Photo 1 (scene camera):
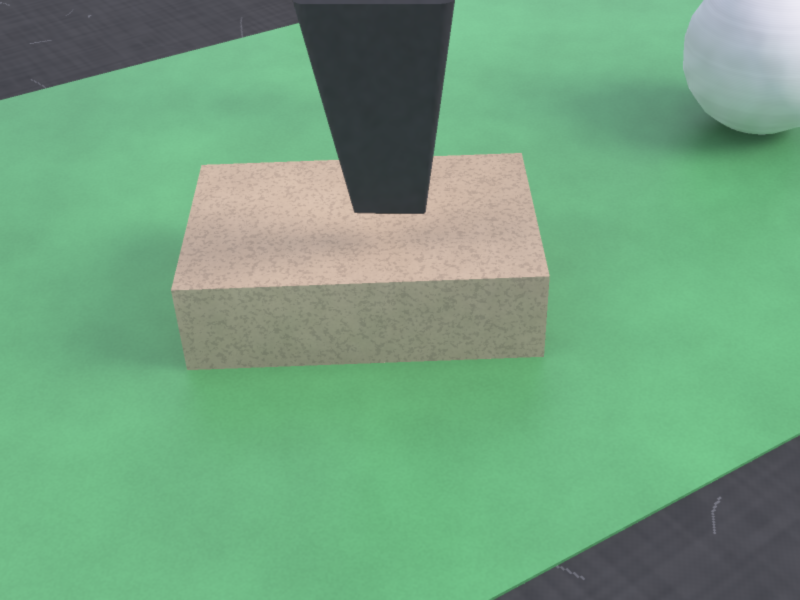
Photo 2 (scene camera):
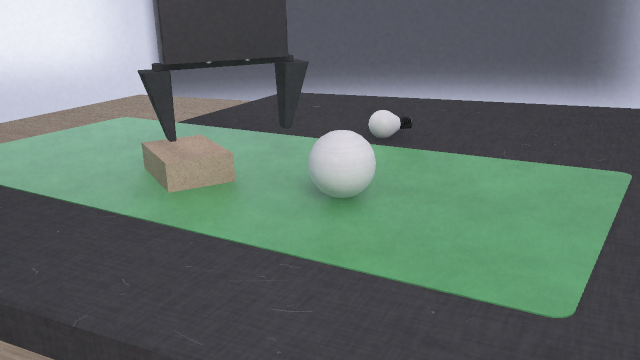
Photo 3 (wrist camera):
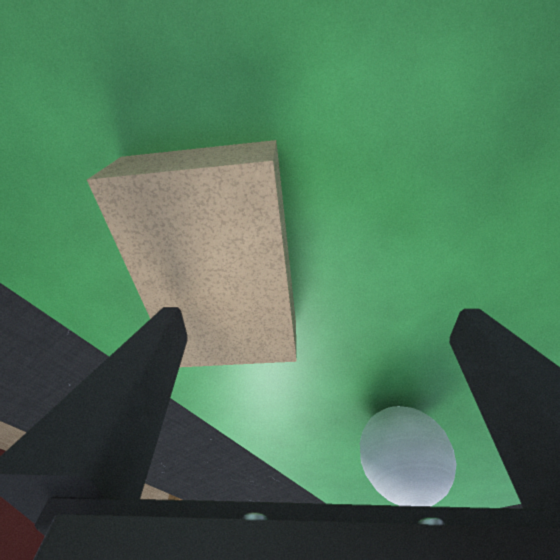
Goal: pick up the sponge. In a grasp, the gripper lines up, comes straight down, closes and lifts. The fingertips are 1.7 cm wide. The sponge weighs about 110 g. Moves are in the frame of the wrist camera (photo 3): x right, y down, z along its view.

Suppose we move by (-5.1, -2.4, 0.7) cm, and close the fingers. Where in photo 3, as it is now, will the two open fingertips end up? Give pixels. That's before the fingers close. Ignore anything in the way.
(64, 262) and (316, 262)

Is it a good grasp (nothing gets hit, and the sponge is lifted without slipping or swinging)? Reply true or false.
true

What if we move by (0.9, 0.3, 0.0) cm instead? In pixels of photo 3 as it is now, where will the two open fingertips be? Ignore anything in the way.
(207, 330) and (478, 332)

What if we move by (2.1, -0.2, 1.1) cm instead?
(242, 315) and (492, 316)

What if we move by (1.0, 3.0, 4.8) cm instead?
(229, 367) and (424, 369)

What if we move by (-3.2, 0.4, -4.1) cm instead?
(14, 358) and (414, 362)

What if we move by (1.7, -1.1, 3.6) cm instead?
(240, 291) and (450, 292)

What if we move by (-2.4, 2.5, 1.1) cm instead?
(136, 377) and (381, 381)

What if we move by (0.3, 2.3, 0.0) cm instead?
(192, 383) and (462, 387)
